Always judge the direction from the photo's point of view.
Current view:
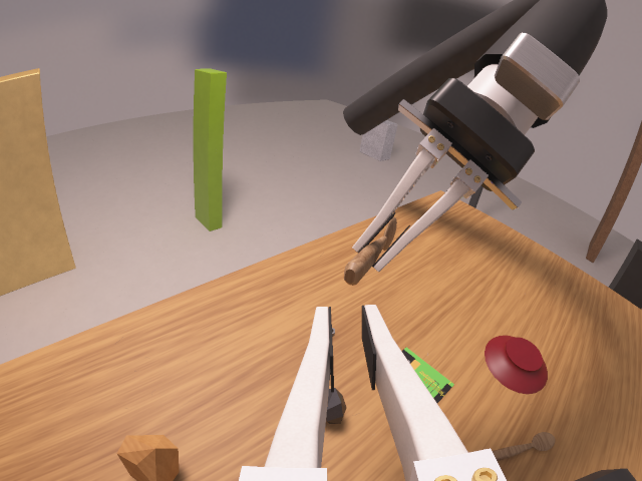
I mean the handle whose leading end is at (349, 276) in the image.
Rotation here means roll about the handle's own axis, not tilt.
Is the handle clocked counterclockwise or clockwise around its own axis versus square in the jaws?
counterclockwise

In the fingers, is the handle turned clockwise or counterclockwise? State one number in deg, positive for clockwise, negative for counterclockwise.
-29
